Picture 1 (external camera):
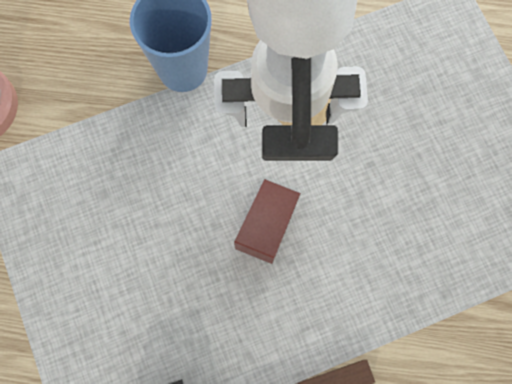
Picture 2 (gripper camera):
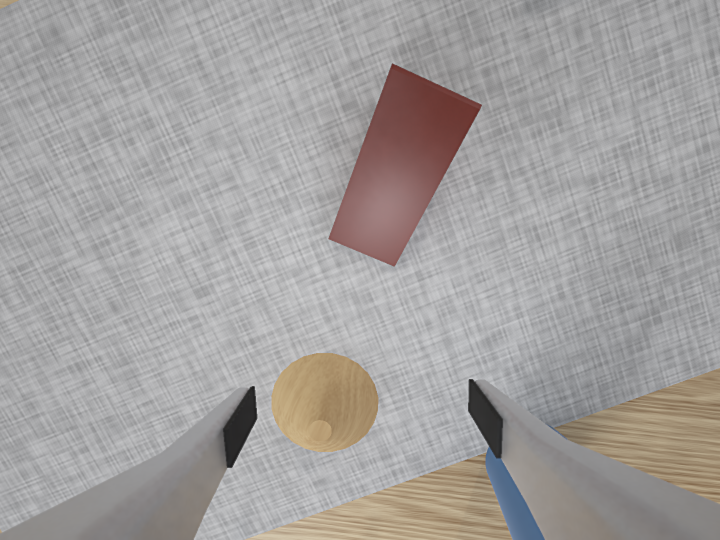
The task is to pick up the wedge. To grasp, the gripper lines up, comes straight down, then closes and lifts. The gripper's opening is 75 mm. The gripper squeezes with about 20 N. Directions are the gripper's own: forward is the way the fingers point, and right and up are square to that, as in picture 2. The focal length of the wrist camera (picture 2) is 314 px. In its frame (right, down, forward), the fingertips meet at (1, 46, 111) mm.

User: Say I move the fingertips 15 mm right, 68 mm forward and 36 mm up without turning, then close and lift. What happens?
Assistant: The fingers miss it, and close on air.

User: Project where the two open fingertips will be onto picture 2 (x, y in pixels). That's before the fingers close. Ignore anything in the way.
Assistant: (318, 270) and (453, 266)
